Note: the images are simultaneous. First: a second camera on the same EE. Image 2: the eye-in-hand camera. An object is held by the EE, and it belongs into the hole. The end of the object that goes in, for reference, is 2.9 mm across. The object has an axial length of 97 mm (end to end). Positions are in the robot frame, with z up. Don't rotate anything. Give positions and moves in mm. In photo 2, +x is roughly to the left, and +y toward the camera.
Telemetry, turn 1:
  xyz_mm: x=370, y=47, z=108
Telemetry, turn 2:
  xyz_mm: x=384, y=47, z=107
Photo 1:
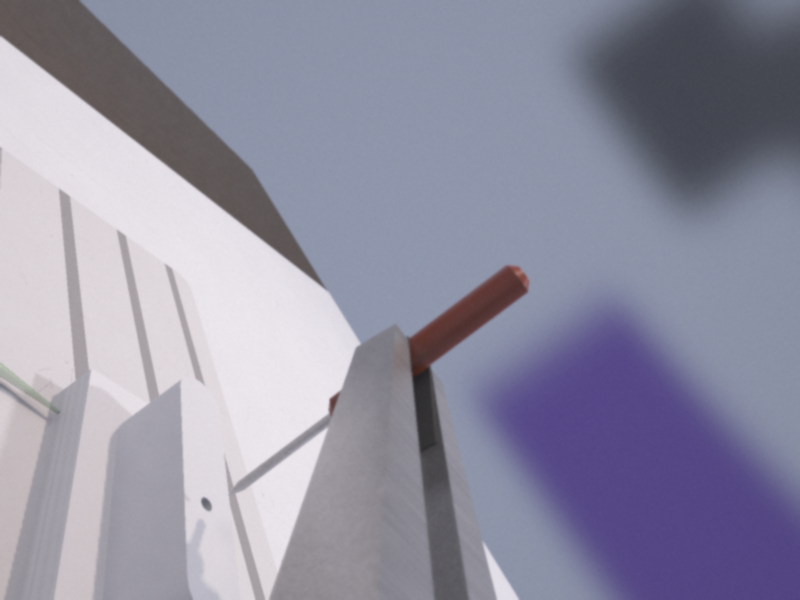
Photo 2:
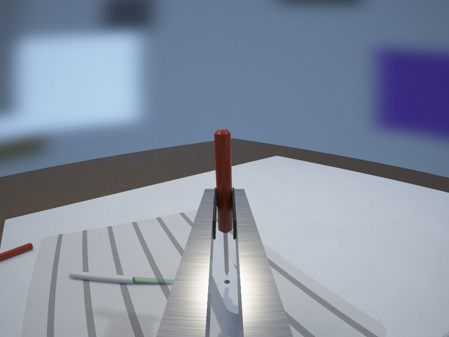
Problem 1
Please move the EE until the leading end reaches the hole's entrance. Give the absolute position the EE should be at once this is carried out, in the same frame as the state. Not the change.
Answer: x=384, y=44, z=99
